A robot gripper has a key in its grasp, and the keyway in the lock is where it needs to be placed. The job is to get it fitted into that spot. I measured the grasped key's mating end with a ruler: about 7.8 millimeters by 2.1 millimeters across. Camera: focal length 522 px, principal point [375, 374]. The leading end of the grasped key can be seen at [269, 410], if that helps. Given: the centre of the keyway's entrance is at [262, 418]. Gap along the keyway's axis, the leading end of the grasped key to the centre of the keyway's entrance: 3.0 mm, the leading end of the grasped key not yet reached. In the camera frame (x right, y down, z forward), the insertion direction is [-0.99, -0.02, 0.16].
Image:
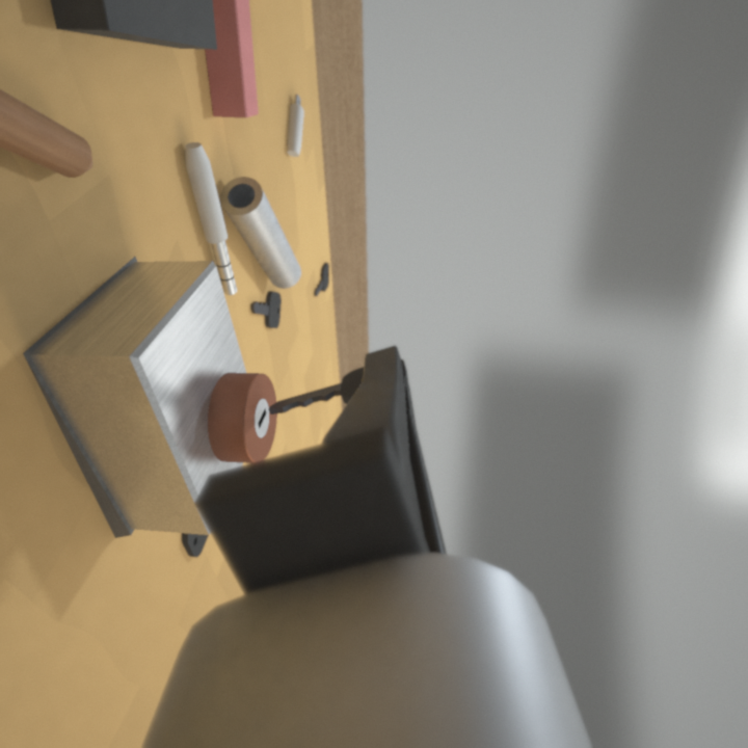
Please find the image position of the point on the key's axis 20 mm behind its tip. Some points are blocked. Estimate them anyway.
[323, 395]
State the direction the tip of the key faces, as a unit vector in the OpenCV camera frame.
[-0.95, 0.28, 0.12]
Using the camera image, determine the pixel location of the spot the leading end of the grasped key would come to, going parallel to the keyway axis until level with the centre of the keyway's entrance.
[261, 410]
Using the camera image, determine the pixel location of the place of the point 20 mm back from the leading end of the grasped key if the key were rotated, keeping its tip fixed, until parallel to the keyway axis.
[325, 412]
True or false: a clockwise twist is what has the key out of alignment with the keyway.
True
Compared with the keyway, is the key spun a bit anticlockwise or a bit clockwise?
clockwise
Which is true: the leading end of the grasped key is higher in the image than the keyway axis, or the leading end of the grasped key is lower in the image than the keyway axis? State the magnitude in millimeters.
higher, 2.8 mm
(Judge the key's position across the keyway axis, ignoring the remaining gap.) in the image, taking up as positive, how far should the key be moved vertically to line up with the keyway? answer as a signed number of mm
-2.8 mm
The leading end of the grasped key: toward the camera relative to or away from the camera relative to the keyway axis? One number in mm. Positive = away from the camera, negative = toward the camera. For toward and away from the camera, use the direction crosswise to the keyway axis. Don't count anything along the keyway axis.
-0.7
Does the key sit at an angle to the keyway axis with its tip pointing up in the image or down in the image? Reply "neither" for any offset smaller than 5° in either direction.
down
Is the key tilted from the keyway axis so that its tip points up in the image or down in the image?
down
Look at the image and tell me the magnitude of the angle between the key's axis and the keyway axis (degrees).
17°
